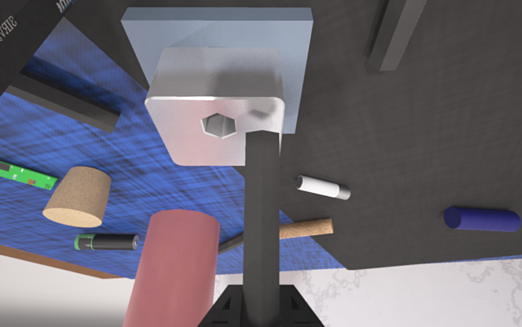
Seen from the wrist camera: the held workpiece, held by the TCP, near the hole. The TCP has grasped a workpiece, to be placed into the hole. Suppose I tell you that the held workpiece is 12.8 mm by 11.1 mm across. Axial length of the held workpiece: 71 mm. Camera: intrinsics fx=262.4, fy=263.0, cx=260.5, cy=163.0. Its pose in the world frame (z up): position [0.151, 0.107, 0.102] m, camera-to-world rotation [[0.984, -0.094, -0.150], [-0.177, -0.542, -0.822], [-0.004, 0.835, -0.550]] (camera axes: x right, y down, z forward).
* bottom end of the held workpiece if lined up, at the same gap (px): (217, 142)
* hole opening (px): (219, 126)
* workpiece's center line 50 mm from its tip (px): (261, 291)
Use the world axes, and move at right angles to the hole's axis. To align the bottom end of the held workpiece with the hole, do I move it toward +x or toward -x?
-x
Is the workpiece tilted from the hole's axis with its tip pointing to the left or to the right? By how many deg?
left, 2°
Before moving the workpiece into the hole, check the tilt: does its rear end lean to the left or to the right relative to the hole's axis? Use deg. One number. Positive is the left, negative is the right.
-2
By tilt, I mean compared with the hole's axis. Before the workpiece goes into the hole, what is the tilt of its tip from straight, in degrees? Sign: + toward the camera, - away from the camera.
+24°
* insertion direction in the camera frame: [0.00, -0.84, 0.55]
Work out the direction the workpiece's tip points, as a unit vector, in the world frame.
[0.08, 0.41, -0.91]
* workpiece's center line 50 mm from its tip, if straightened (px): (262, 299)
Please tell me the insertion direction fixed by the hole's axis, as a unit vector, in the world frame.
[0.00, 0.00, -1.00]
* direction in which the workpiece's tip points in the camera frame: [0.01, -0.99, 0.16]
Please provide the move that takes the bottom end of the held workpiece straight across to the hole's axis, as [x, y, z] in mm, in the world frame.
[-16.4, -1.3, 0.0]
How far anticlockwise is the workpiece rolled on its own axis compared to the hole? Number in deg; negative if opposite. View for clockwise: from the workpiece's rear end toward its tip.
0
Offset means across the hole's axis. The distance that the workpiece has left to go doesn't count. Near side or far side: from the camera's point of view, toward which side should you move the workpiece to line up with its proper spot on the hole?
Far side
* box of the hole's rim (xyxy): [202, 114, 235, 137]
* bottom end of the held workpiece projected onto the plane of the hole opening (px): (262, 119)
